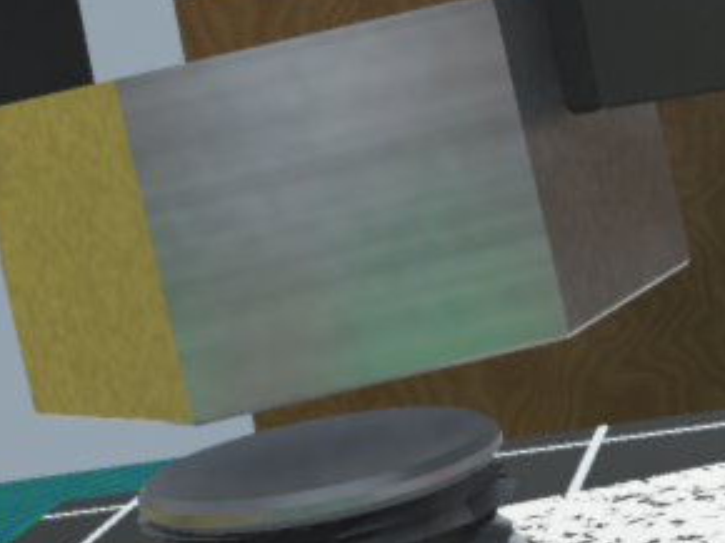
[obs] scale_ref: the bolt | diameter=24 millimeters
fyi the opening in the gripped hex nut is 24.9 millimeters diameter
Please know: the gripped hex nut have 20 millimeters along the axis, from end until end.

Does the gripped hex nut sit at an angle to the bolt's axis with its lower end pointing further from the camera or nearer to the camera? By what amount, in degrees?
nearer, 1°
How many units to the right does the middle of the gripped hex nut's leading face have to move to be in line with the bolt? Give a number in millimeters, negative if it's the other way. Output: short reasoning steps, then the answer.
Lower end at (365,339), bolt at (316,451)
Gap along the axis ≈ 5.1 mm
Pushed straight on, it lands at (380,415)
Its miss has a component of 68.8 px to the right
Scale that way ≈ 15.59 px/mm
Offset = 68.8 / 15.59 = 4.4 mm
Answer: -4.4
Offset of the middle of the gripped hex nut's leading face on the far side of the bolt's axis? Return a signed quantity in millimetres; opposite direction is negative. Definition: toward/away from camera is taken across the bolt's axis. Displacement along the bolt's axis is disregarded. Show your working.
Lower end at (365,339), bolt at (316,451)
Gap along the axis ≈ 5.1 mm
Pushed straight on, it lands at (380,415)
Its miss has a component of 23.4 px further from the camera
Scale that way ≈ 2.99 px/mm
Offset = 23.4 / 2.99 = 7.8 mm
Answer: +7.8
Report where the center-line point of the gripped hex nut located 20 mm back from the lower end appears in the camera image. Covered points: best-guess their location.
(297,43)
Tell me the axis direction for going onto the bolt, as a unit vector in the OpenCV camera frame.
[0.18, 0.98, 0.02]
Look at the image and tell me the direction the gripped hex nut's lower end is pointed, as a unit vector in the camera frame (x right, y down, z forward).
[0.22, 0.97, 0.01]
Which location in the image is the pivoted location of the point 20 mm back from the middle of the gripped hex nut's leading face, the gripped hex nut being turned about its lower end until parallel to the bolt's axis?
(309,41)
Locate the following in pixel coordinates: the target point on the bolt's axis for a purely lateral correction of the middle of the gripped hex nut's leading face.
(301,371)
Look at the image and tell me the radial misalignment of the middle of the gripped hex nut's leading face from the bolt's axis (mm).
9.0 mm
